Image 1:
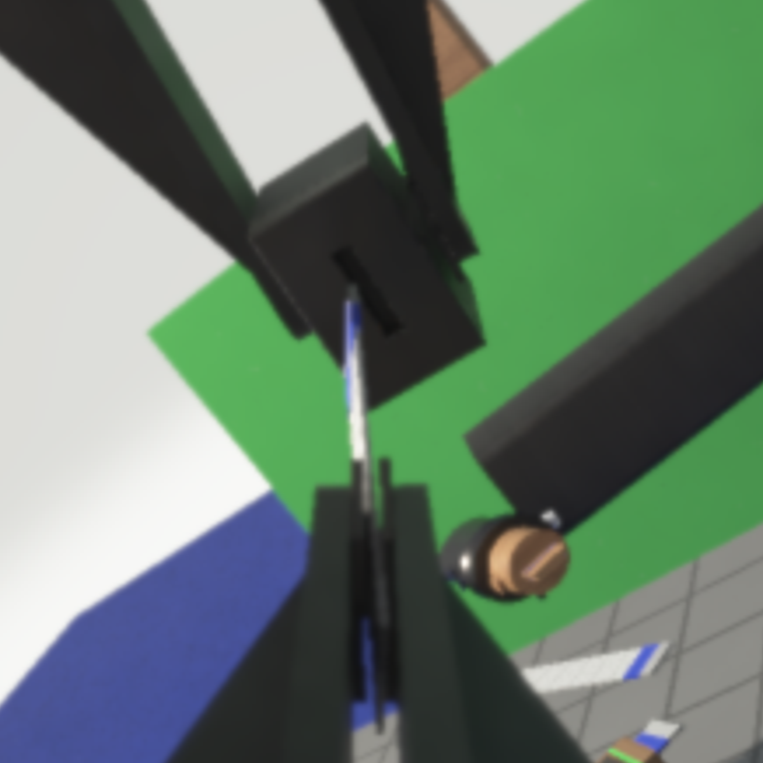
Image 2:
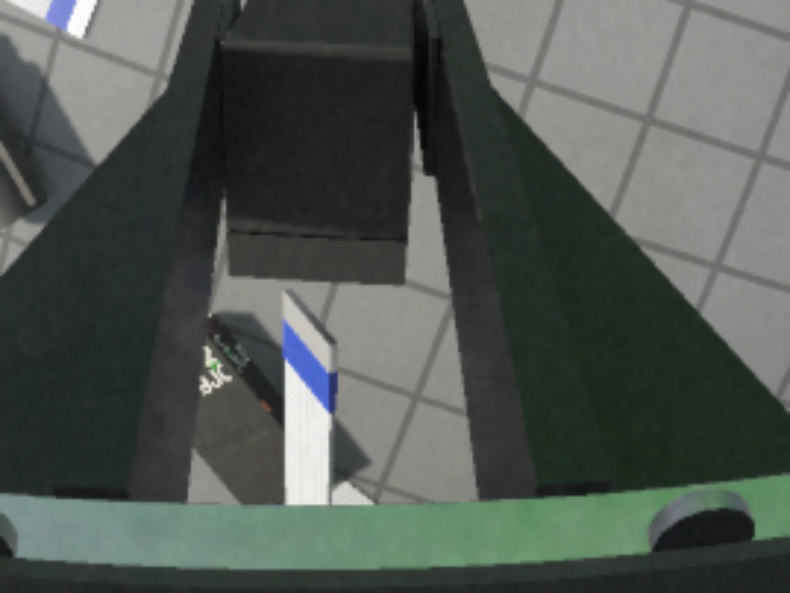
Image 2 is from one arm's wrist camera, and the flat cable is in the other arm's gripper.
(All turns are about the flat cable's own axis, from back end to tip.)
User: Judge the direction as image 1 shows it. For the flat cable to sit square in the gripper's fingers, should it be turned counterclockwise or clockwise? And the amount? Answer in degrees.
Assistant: Counterclockwise, 2°
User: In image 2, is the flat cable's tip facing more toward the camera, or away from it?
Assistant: Toward
